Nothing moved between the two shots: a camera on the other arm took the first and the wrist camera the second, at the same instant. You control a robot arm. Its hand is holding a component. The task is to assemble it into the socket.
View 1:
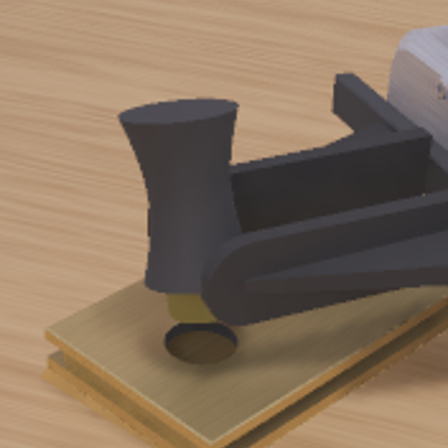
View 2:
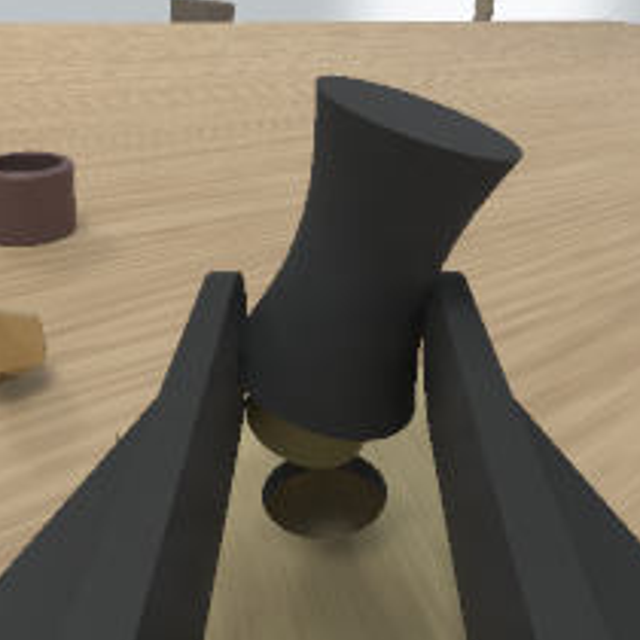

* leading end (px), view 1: (206, 311)
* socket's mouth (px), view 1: (201, 341)
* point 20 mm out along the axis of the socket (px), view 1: (202, 266)
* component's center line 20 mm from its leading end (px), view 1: (193, 220)
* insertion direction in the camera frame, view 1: [-0.11, 0.72, 0.69]
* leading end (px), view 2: (303, 424)
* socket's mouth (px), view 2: (324, 490)
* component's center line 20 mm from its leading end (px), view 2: (353, 289)
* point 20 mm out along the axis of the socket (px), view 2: (320, 354)
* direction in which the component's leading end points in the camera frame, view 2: [-0.31, 0.91, 0.27]
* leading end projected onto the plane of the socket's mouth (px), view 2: (305, 490)
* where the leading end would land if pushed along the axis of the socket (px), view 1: (205, 348)
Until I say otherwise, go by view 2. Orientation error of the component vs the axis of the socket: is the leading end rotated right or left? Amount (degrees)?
19° left
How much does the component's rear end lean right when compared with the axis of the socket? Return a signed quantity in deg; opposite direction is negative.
19
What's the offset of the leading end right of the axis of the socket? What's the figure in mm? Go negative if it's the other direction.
-2
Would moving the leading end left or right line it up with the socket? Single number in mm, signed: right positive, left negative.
2
